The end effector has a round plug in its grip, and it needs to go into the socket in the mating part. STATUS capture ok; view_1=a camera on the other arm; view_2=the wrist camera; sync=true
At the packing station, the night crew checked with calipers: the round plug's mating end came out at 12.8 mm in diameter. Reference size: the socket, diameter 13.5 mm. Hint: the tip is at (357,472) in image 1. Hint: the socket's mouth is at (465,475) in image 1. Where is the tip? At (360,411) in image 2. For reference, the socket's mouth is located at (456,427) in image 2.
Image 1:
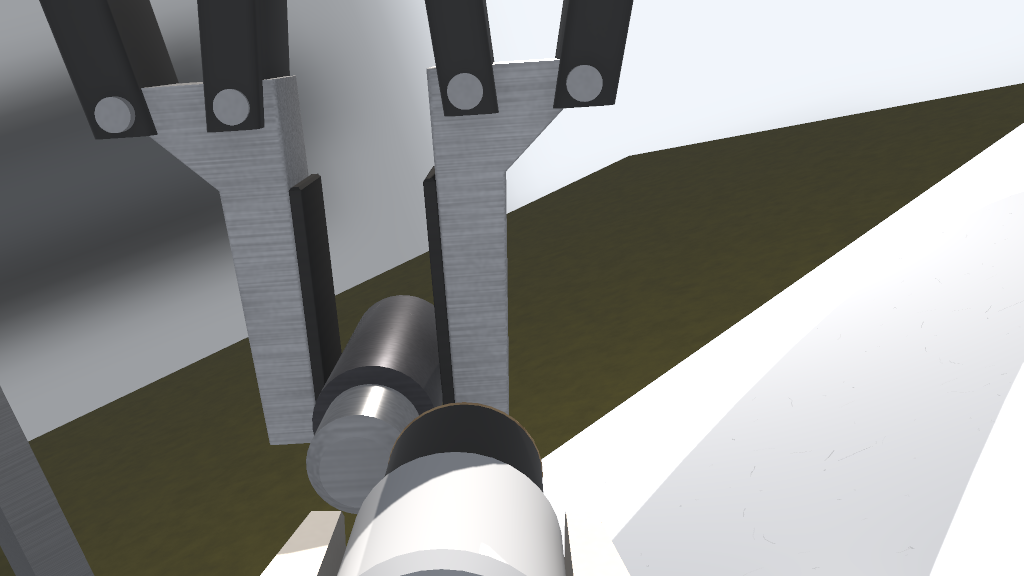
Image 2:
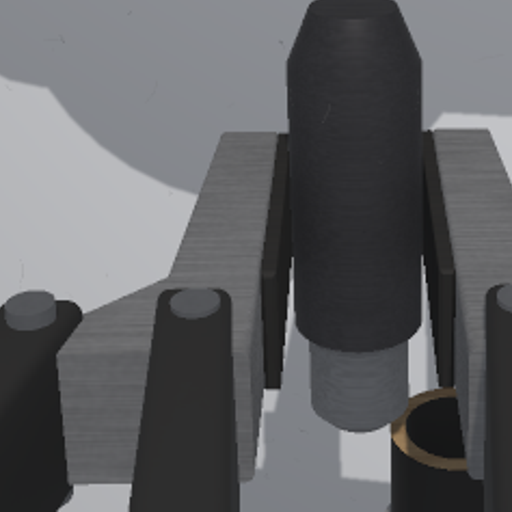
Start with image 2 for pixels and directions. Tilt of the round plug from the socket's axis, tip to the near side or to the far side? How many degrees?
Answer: 0.0 degrees
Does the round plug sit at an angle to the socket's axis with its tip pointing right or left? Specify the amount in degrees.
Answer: 0.0 degrees
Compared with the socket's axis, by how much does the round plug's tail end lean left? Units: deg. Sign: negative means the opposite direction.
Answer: 0.0
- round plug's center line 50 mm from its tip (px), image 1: (405,340)
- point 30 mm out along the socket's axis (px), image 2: (458,219)
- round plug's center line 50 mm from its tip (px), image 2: (353,50)
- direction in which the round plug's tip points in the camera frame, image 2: [0.02, 0.96, 0.29]
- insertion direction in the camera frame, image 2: [0.02, 0.96, 0.29]
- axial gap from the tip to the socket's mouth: 2 mm
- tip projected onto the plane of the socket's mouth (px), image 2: (360,427)
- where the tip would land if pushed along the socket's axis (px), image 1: (354,482)
